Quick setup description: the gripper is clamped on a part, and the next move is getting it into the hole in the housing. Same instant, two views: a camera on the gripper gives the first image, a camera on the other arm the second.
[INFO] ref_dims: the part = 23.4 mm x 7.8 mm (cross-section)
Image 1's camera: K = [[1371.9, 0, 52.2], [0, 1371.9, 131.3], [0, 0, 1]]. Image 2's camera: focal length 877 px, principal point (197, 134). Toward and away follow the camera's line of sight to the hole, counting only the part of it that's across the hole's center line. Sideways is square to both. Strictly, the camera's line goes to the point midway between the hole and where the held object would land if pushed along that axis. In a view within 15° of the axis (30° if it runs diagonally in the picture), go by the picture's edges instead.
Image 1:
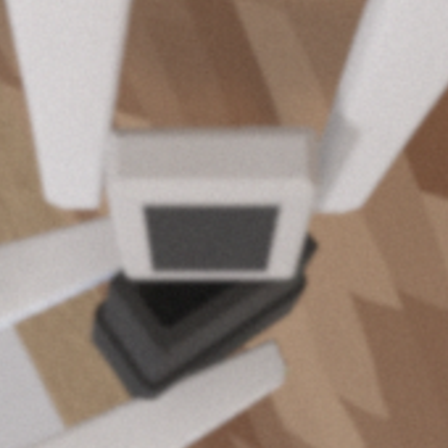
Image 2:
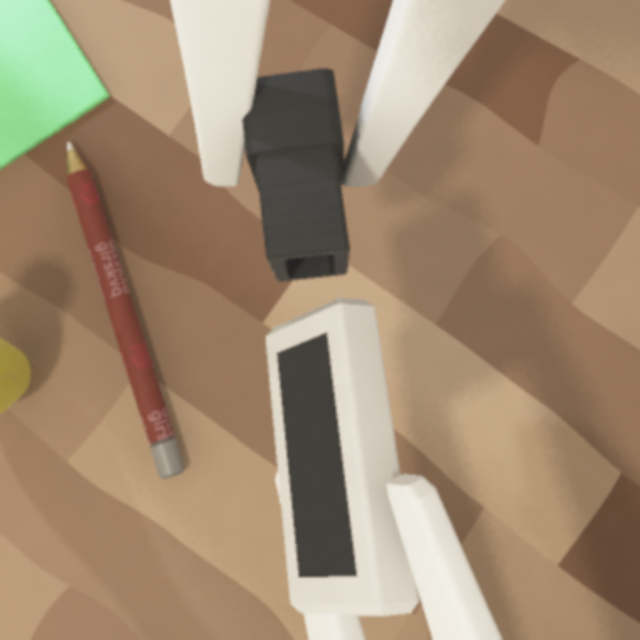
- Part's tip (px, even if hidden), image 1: (208, 252)
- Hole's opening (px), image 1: (214, 263)
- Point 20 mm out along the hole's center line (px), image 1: (232, 216)
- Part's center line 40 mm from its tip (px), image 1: (210, 170)
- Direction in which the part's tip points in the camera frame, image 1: [0.10, 0.31, 0.94]
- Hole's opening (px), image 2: (310, 267)
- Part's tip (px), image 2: (316, 314)
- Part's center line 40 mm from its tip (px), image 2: (348, 575)
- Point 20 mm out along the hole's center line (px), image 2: (325, 384)
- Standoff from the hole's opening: 8.4 mm
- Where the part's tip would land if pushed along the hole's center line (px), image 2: (310, 265)
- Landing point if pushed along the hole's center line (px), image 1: (202, 270)
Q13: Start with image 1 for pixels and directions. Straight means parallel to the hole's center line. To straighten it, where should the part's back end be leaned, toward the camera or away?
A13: It should be leaned away from the camera.
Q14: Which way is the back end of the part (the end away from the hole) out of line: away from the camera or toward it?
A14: Toward it
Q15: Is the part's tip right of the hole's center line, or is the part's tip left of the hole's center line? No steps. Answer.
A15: Left
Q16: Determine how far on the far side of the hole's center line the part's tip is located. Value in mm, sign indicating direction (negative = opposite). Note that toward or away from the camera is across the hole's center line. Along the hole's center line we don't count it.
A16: -1.8
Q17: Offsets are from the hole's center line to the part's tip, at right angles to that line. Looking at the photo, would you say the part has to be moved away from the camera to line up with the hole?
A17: Yes
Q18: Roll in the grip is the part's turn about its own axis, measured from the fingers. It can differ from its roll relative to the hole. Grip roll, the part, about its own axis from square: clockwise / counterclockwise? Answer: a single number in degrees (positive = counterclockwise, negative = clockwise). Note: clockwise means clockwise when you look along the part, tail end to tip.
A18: -1.6
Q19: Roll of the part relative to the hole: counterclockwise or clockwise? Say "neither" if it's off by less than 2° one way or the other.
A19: Clockwise
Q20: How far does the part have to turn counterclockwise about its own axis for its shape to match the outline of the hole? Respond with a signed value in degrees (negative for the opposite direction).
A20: 35.9
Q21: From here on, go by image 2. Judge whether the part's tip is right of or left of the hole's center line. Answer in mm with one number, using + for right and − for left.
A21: 0.1
